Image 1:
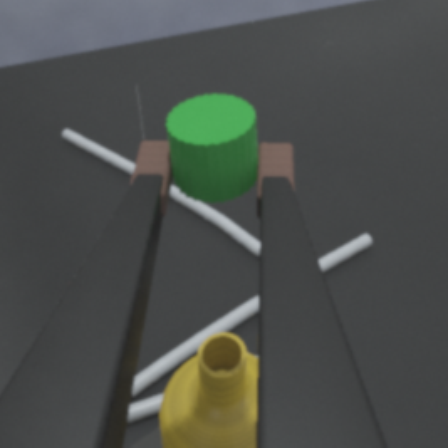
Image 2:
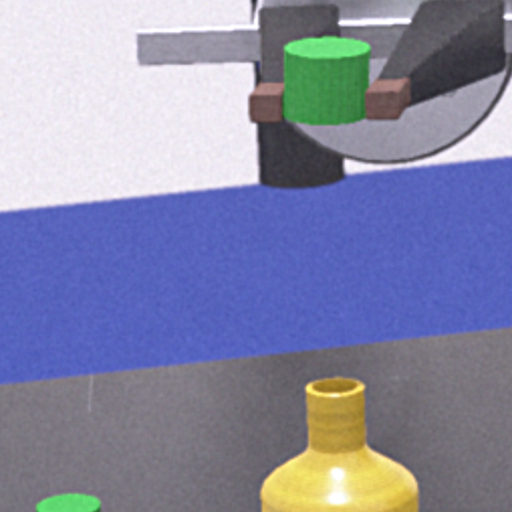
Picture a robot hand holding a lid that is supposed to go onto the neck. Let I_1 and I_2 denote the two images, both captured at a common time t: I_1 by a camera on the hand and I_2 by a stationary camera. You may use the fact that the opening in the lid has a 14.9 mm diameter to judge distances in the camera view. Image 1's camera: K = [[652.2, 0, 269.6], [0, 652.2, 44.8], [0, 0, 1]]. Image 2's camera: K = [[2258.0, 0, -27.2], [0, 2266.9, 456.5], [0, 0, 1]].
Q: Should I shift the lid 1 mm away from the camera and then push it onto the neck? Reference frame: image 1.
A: No. That move goes the wrong way. Tilt the lid's upper end 3.7° right and 3.6° toward the camera, pivoting on its lower end. Move the lid 1 mm toward the camera. Then push it straight on.
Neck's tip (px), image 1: (222,353)
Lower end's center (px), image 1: (216,174)
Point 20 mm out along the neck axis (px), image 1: (221,308)
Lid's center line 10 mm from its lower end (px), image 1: (213,139)
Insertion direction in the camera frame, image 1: [-0.03, 0.86, 0.52]
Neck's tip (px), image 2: (335,386)
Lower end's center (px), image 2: (325,114)
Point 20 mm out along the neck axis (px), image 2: (332,308)
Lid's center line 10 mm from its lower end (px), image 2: (326,72)
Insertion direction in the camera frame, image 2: [0.09, 0.94, 0.33]
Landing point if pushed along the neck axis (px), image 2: (336,387)
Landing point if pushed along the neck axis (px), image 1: (220,351)
